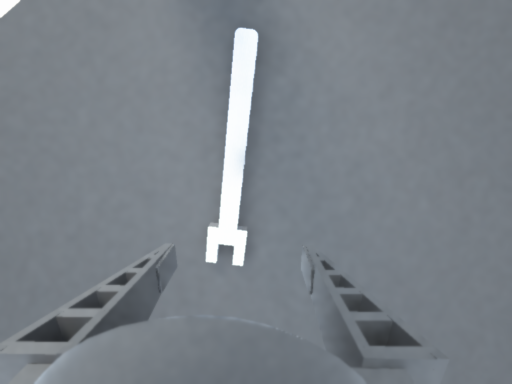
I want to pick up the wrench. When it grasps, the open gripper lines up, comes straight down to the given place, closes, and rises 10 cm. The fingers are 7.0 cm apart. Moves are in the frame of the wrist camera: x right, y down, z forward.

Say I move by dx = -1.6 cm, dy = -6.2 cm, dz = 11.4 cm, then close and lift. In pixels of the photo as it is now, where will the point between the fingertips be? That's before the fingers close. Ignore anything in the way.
(233, 168)

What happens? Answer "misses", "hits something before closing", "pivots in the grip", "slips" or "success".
success
